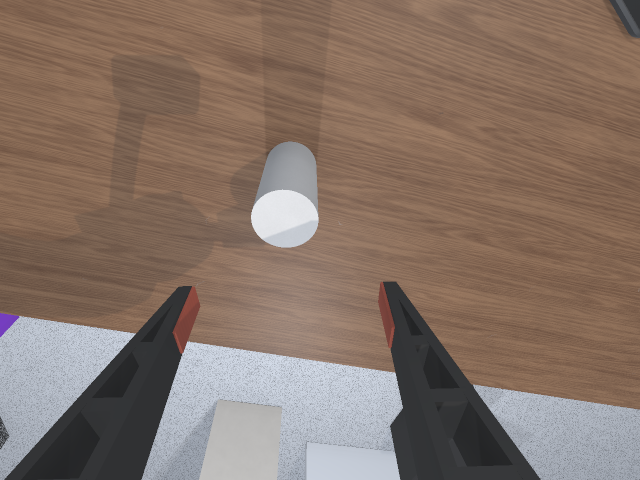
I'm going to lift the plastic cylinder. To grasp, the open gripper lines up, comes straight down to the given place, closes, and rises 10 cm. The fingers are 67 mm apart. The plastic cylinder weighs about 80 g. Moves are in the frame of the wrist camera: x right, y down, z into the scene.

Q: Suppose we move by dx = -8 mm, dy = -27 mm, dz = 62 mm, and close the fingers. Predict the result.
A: The fingers miss it, and close on air.

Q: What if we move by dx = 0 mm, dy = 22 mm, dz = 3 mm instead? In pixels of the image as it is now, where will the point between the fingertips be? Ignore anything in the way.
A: (289, 350)

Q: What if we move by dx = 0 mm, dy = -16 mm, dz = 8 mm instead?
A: (290, 249)
